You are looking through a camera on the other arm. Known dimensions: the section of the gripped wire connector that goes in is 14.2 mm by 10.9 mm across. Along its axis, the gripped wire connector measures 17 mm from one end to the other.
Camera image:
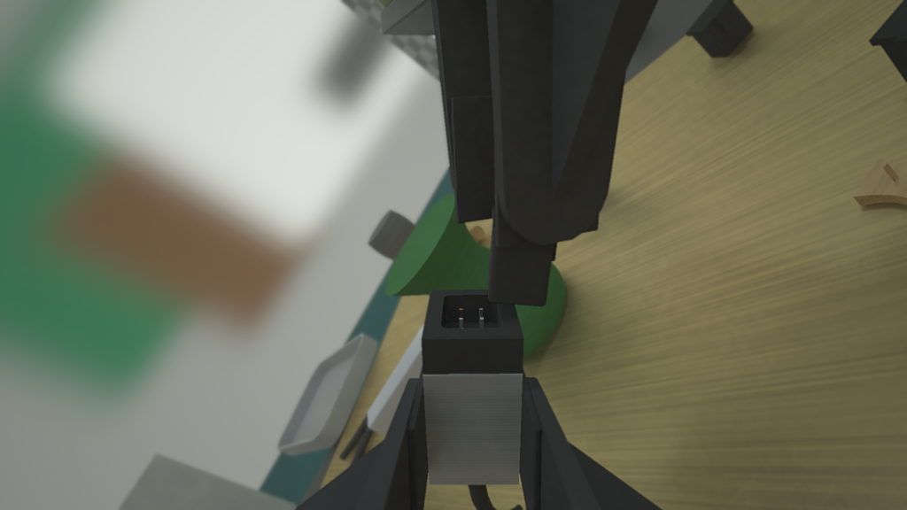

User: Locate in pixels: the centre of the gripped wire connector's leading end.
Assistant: (514,292)
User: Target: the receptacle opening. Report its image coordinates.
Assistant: (471,310)
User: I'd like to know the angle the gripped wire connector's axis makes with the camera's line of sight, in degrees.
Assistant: 71 deg
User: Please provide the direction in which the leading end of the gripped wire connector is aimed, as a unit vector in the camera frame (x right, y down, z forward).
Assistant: [-0.06, 0.96, 0.26]
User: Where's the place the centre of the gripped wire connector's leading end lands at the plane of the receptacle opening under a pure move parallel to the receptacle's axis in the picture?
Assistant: (514,305)
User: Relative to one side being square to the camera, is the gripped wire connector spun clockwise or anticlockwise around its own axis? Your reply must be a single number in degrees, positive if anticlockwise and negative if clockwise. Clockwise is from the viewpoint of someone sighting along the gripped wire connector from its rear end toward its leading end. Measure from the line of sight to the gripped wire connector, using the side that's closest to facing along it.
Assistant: 6
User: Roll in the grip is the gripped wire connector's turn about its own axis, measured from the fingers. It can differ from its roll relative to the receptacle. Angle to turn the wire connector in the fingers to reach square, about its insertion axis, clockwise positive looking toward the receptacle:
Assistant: -26°
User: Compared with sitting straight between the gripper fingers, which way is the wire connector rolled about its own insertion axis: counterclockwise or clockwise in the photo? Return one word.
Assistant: clockwise
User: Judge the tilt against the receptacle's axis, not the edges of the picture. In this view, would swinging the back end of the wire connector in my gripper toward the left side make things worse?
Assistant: No
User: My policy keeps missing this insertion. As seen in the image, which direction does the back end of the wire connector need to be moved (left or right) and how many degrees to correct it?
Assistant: Left, 4 degrees
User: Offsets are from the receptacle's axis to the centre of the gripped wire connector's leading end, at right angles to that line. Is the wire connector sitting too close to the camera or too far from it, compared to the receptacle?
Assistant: Too far
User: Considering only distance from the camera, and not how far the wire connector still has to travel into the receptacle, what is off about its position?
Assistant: It is too far from the camera
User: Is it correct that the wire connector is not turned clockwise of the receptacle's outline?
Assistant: No
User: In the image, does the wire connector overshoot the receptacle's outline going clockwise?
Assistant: Yes.
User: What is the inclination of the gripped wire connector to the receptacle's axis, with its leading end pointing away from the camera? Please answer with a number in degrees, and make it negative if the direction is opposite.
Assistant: -4
